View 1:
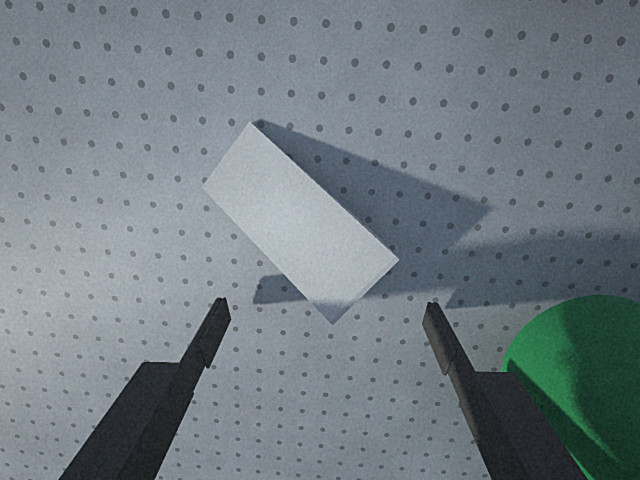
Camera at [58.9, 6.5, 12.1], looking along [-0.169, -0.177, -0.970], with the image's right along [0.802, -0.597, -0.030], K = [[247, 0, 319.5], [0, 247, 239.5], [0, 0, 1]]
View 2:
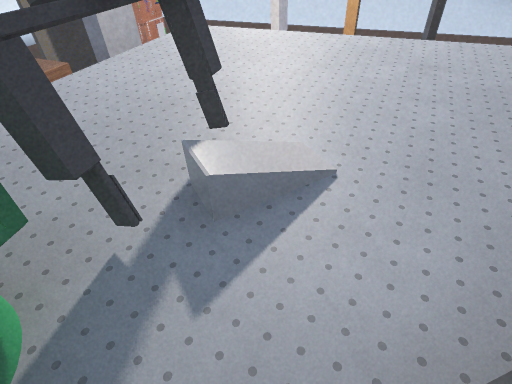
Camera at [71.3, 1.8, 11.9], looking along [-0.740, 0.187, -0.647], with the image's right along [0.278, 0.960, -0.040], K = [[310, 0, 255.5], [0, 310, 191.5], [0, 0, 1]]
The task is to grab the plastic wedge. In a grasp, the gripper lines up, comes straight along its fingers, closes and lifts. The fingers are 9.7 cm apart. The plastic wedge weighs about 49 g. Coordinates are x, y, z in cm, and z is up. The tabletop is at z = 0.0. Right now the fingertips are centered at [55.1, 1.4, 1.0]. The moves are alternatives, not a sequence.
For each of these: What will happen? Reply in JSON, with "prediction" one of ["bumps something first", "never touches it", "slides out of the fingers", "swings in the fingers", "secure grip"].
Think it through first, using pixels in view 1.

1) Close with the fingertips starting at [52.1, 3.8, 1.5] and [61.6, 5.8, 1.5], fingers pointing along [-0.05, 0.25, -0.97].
Open fingertips: [245, 311] and [392, 152]
Their height above the table: 1.5 cm
Way in: clear.
The fingers overlap it by 1.2 cm from their tips.
Width at the pads: 3.7 cm
Once gripped, the pads press on it head-on.
Weight: about 49 g
Center of mass: [310, 233]
The pads can hold that.
Answer: {"prediction": "secure grip"}

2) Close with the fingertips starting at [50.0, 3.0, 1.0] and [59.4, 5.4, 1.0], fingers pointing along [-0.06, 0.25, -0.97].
Open fingertips: [229, 338] and [351, 191]
Their height above the table: 1.0 cm
Way in: clear.
The fingers overlap it by 1.8 cm from their tips.
Width at the pads: 3.7 cm
Once gripped, the pads press on it head-on.
Weight: about 49 g
Center of mass: [310, 233]
The pads can hold that.
Answer: {"prediction": "secure grip"}
